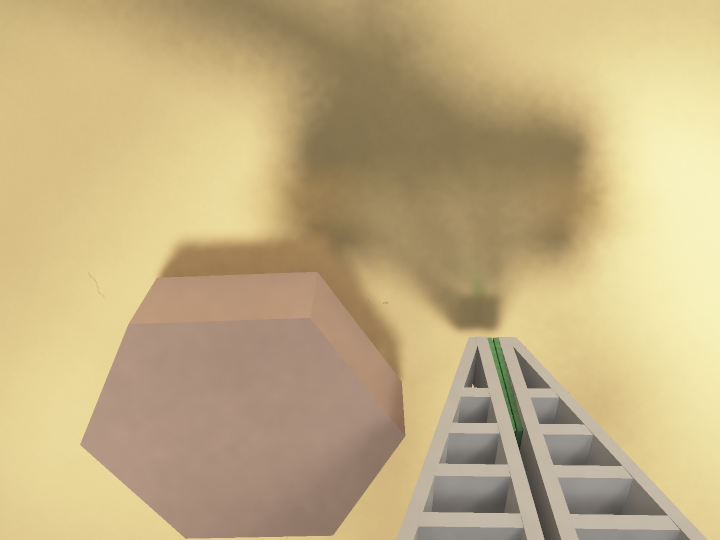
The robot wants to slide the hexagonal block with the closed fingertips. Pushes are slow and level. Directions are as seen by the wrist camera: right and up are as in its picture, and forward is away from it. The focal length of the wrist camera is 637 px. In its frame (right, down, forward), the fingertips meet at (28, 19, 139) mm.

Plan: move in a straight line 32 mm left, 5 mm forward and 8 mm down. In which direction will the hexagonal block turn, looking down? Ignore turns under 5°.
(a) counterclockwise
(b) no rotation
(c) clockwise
b
